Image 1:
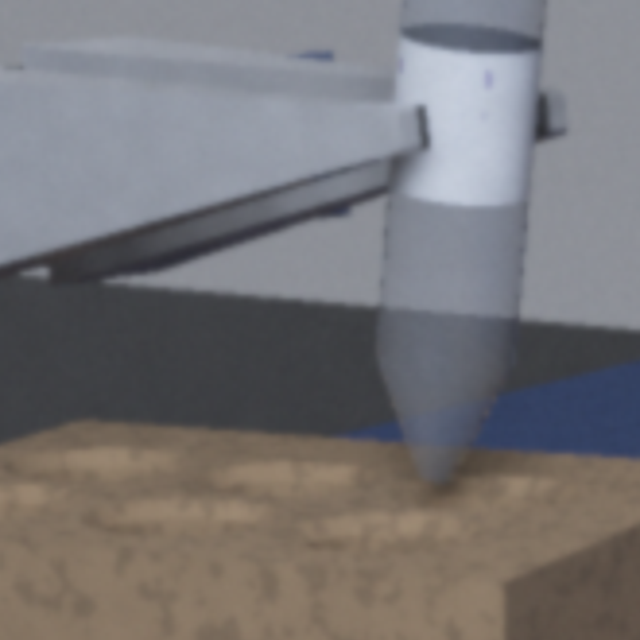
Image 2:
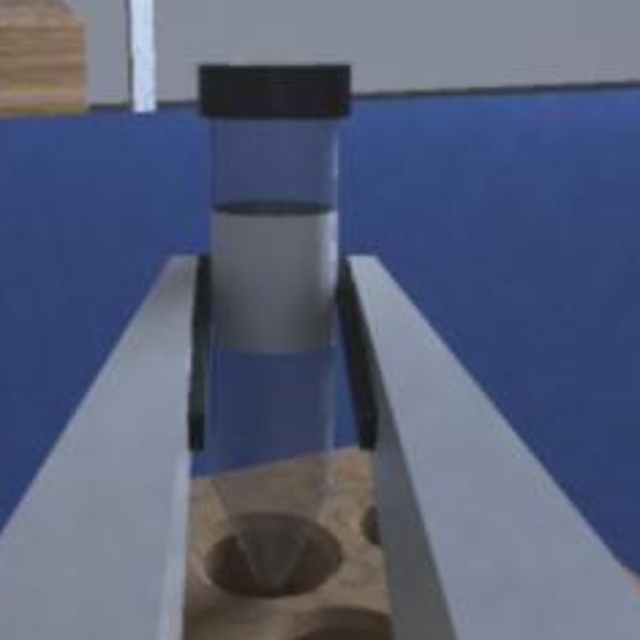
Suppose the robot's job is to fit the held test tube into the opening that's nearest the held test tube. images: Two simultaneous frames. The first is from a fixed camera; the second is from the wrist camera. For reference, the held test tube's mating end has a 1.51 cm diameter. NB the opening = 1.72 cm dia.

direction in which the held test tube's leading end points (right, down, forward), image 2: [0.00, 0.98, 0.19]
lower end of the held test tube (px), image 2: (271, 580)
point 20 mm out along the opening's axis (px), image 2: (268, 419)
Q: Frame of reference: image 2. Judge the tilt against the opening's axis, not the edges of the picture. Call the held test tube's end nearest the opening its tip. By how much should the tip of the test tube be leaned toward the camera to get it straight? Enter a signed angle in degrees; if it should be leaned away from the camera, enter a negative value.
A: -8°
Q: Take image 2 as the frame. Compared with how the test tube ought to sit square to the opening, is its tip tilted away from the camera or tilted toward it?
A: Toward it
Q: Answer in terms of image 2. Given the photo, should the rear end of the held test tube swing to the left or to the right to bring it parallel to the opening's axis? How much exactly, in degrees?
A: 0 degrees
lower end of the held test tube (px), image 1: (435, 477)
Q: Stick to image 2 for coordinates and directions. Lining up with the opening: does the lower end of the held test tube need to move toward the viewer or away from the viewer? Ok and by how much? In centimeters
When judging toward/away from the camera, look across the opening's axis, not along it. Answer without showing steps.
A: 0.8 cm away
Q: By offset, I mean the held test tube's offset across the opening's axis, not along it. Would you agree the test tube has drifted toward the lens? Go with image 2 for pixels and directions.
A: Yes
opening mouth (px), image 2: (267, 552)
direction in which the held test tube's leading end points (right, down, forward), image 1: [-0.09, 0.94, 0.33]
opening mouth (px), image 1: (485, 493)
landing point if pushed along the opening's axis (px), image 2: (271, 586)
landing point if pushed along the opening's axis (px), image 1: (435, 484)
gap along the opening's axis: 0.1 cm
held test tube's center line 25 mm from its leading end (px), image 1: (453, 252)
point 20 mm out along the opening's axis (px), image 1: (482, 308)
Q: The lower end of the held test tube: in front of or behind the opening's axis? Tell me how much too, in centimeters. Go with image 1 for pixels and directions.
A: 0.5 cm behind
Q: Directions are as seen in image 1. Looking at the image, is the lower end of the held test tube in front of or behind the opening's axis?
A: behind
